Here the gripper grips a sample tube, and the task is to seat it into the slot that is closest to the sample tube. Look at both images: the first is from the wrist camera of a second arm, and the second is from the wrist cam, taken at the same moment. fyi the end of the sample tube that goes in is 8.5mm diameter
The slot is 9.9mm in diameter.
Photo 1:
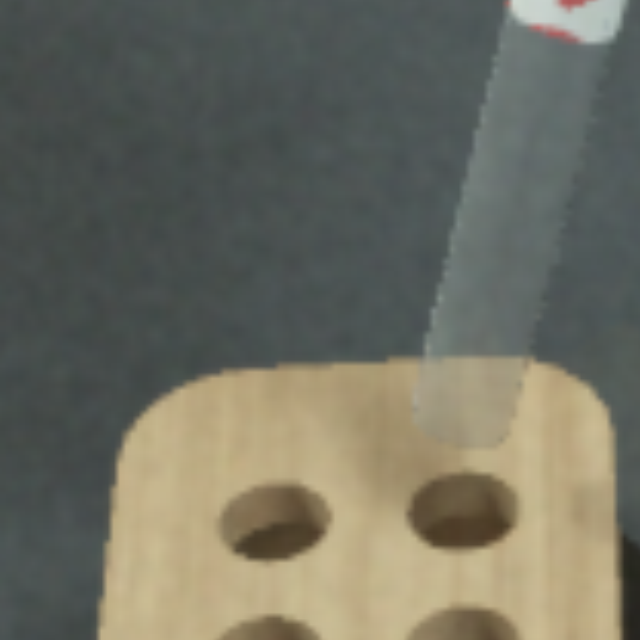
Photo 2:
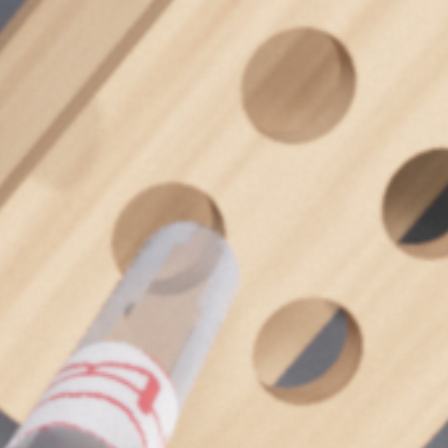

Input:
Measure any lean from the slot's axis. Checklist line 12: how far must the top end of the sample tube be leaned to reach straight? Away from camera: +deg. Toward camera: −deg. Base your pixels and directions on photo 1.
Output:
-12°
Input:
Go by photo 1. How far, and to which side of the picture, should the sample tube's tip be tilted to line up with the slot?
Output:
19° to the right
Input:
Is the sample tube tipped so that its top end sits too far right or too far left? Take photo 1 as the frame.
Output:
right
